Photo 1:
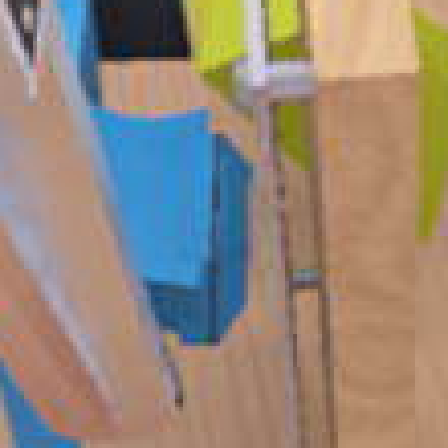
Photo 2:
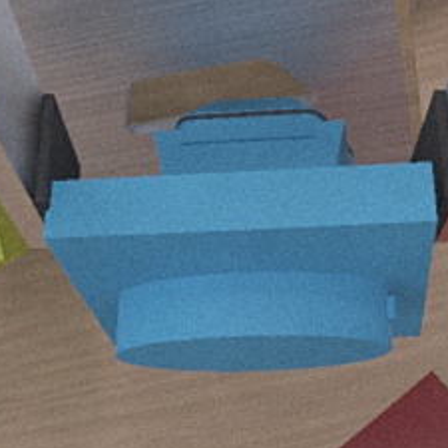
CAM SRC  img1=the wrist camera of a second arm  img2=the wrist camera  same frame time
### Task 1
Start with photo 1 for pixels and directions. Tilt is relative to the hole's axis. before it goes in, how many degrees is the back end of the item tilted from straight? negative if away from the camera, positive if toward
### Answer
+2°
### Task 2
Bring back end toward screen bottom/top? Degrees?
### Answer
Toward screen bottom, 6°
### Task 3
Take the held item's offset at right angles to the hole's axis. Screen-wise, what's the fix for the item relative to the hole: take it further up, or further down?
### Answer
Take it further up on the screen.
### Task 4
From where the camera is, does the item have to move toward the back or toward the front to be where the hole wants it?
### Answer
back
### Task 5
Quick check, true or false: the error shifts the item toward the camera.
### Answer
True
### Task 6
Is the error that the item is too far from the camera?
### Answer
No
